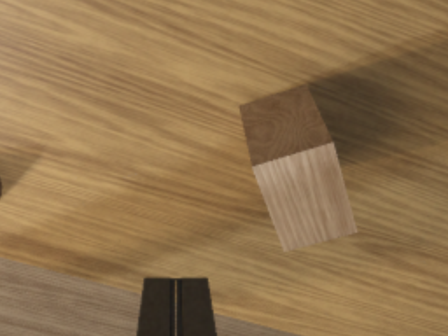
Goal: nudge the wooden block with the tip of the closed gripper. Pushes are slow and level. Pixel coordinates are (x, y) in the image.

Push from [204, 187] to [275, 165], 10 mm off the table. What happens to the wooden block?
It slides, and turns counterclockwise by about 45° (seen from above).

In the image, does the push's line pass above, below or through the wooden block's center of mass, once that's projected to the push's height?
Below it

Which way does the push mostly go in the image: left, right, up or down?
right
